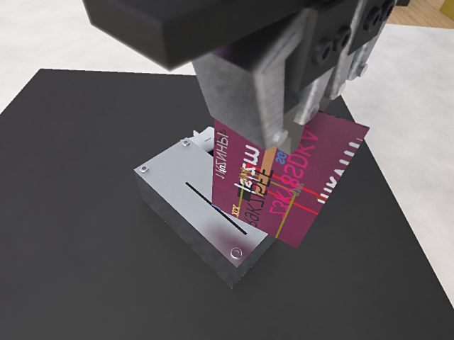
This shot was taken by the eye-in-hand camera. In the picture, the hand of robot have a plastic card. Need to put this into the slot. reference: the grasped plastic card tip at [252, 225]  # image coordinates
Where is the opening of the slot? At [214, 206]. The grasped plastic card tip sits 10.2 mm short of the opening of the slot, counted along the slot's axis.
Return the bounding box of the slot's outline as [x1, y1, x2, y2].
[185, 182, 246, 234]

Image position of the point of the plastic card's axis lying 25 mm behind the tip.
[259, 201]

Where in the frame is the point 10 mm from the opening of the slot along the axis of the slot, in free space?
[214, 197]

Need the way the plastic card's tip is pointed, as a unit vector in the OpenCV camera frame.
[-0.06, 0.66, 0.75]

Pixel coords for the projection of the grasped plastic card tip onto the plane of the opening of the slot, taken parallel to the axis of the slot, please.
[250, 233]

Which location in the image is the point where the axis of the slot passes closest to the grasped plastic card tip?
[214, 197]

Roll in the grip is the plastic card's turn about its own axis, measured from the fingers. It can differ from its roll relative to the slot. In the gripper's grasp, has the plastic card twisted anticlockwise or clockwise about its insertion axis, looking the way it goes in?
Anticlockwise

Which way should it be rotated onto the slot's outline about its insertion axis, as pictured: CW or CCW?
CW

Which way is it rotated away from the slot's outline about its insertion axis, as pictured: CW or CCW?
CCW

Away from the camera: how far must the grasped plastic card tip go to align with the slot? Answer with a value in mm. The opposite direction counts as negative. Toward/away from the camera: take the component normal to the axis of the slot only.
14.8
